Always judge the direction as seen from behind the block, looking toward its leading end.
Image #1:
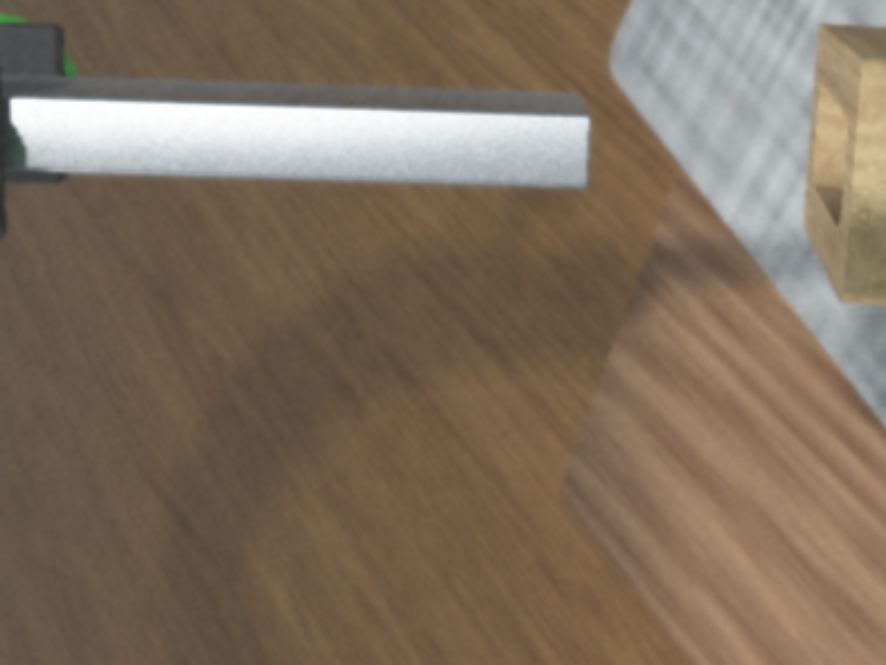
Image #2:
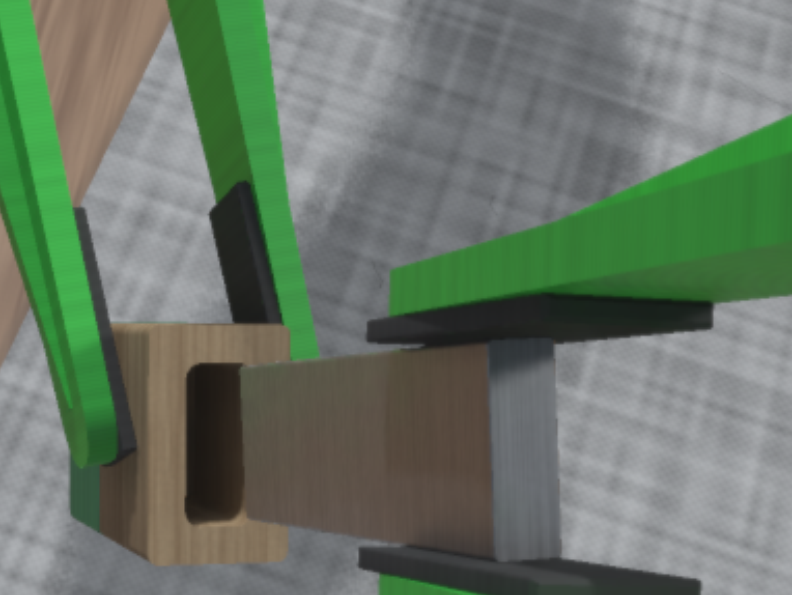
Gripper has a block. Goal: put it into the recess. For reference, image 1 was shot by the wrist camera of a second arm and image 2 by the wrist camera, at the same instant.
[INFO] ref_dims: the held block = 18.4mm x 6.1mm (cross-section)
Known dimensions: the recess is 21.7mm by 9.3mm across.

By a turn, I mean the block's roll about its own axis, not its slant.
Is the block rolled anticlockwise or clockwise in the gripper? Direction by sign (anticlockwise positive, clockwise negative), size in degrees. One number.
5
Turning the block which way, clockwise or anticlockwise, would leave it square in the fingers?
Clockwise
